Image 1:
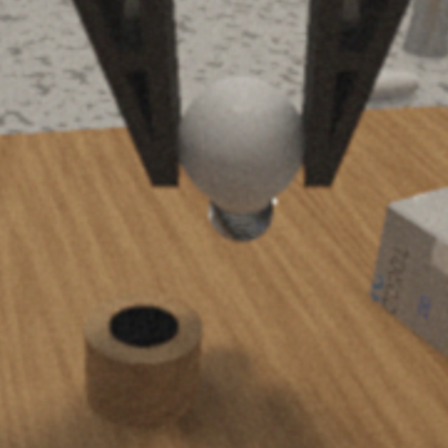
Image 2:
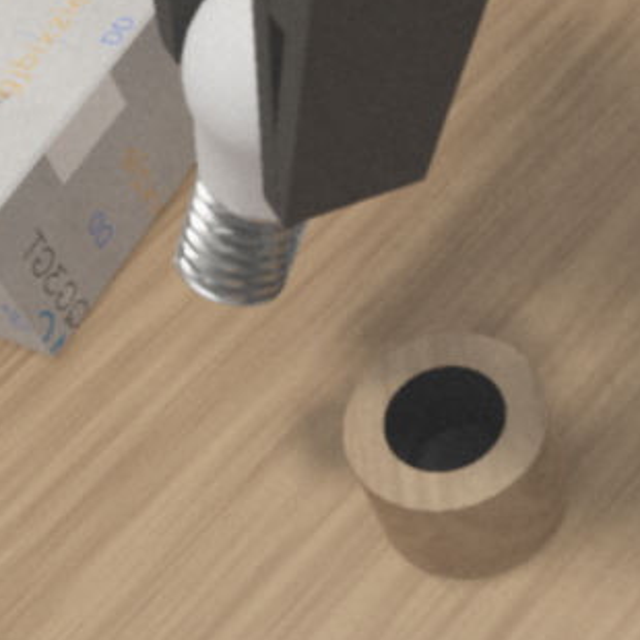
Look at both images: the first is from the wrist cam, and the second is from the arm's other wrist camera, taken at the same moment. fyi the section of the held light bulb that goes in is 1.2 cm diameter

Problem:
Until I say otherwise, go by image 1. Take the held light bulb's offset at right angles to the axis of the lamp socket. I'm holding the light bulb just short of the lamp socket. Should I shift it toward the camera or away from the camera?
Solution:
I should shift it toward the camera.
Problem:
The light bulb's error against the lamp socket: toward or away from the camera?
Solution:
Away
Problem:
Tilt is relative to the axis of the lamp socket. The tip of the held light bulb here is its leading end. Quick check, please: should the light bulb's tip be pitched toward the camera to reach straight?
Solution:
Yes
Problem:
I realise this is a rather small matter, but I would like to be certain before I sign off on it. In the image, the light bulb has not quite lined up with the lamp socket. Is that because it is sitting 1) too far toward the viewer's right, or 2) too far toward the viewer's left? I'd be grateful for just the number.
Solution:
1
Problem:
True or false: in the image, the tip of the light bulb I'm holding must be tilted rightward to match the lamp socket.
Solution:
False
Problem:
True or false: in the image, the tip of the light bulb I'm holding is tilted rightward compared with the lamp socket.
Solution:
True
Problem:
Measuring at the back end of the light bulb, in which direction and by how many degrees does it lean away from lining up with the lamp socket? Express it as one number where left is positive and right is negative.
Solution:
+4°
